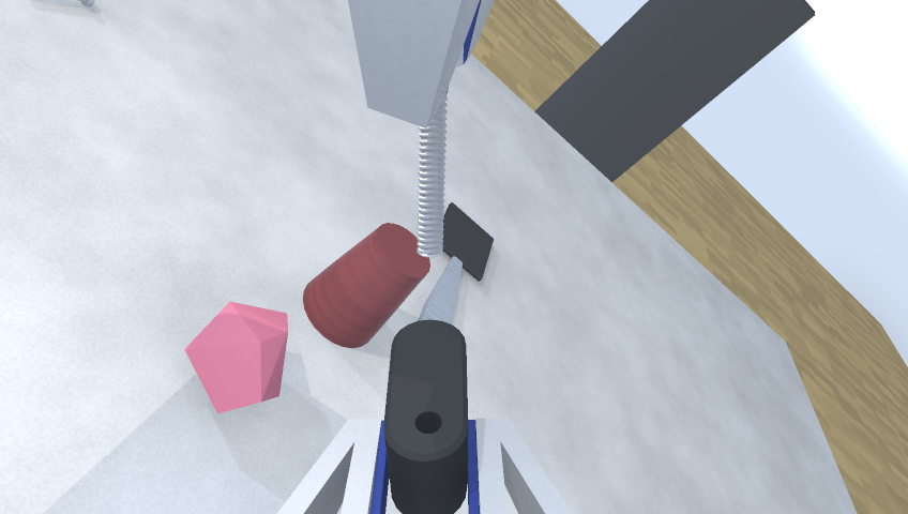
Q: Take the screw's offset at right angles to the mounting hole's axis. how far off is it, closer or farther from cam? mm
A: farther, 2.2 mm
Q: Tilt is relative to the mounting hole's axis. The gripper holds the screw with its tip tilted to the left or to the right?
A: The tip is tilted to the left.
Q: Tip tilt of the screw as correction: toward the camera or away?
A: As correction, the tip should be tilted 14° away from the camera.
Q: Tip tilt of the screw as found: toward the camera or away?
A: As found, the tip is tilted 14° toward the camera.
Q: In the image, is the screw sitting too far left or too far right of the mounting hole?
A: Right
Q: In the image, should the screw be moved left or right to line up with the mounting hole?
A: Left
